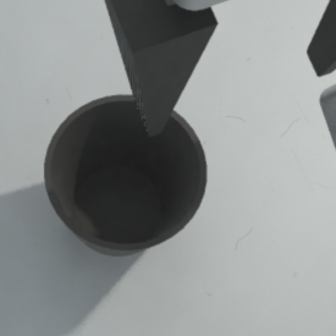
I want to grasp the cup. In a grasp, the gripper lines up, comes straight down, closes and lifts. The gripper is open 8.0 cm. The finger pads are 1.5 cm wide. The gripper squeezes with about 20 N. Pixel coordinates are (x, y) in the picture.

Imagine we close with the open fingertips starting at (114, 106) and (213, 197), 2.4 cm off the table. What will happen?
It slips out as the fingers close.
